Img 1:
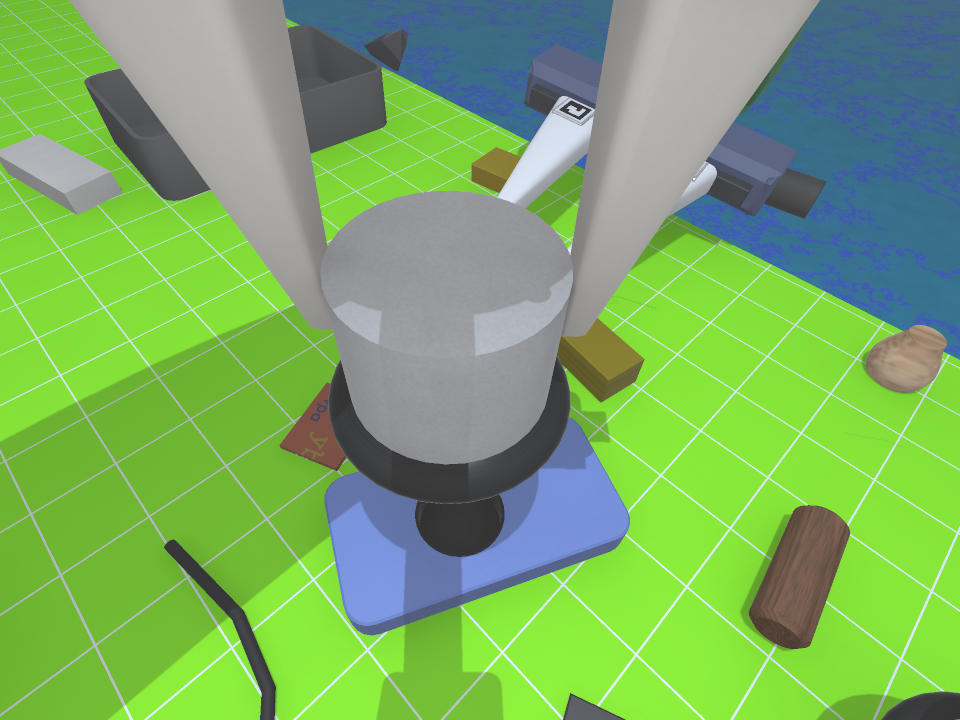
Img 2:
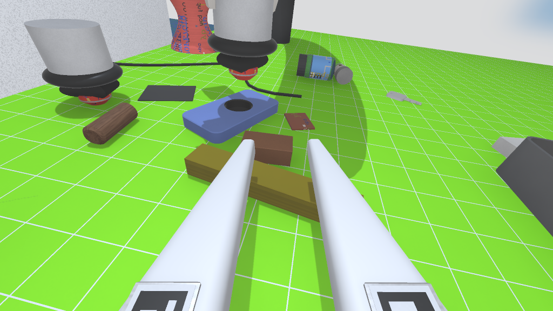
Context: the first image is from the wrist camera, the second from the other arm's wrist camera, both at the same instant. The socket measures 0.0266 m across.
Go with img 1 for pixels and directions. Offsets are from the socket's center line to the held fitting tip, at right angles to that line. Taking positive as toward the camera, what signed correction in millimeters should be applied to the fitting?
+5 mm
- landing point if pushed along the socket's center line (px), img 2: (243, 106)
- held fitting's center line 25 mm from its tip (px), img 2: (243, 48)
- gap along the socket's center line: 29 mm
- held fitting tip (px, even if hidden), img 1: (451, 451)
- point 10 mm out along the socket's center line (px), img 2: (238, 95)
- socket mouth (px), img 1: (460, 512)
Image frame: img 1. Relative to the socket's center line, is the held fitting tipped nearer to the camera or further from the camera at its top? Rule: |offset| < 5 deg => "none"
none
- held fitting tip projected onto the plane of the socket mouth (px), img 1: (452, 498)
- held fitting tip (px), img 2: (243, 77)
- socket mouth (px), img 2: (238, 104)
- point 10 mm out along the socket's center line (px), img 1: (460, 498)
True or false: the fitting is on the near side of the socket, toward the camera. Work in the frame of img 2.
True
